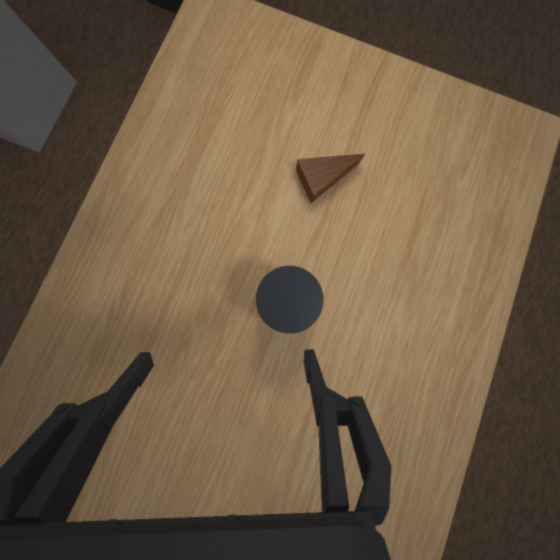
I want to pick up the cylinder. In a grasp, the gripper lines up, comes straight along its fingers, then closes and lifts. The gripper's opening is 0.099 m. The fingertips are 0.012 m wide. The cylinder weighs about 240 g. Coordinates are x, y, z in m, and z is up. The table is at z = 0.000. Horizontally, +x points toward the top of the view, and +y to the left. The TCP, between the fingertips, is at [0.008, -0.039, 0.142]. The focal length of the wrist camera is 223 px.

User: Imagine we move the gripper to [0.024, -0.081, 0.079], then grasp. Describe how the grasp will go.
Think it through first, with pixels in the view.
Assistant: Open fingertips: [234, 323] and [338, 322]
Their height above the table: 0.079 m
Way in: clear.
The fingers overlap it by 0.007 m from their tips.
They meet a corner or a slope.
That's too steep for friction to hold.
Answer: It slips out of the fingers as they lift.

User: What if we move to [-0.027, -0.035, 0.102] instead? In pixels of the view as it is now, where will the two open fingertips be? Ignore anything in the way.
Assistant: [172, 390] and [293, 388]

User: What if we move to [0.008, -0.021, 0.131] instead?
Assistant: [136, 354] and [277, 352]
